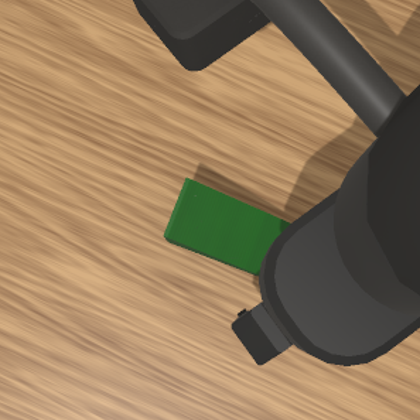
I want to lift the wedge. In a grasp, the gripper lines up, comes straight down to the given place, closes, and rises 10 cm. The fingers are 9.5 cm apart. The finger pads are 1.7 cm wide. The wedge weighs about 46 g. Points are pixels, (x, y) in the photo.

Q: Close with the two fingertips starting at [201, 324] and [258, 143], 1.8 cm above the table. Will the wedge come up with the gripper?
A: Yes.
